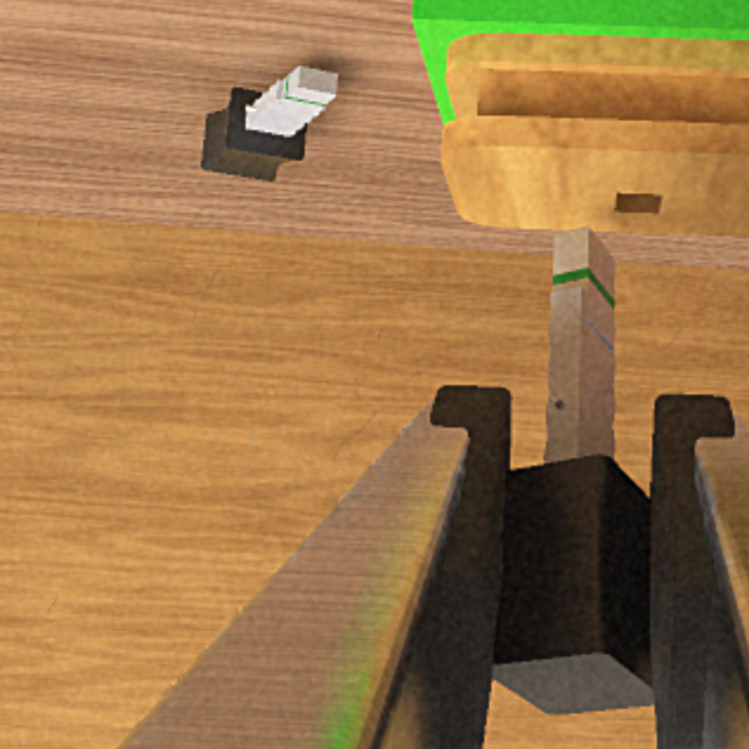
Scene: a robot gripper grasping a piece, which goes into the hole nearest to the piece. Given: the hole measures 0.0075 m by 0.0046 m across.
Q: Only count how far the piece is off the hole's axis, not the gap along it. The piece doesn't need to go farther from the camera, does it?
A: No, it doesn't.
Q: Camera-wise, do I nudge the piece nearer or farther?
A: nearer
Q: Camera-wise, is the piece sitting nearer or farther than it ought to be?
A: farther
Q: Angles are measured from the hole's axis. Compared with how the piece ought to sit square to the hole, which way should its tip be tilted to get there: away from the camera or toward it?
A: Toward it
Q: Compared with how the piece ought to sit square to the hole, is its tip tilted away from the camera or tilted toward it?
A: Away from the camera
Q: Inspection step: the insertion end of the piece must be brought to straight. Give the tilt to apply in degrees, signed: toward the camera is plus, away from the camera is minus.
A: 21°
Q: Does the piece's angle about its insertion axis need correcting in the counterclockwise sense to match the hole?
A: No.
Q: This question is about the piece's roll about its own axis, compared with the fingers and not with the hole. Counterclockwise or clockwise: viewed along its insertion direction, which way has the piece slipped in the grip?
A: It has slipped counterclockwise in the grip.
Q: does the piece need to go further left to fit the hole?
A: no
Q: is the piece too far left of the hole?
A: yes
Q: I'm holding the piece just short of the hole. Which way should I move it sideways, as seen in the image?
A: Right.
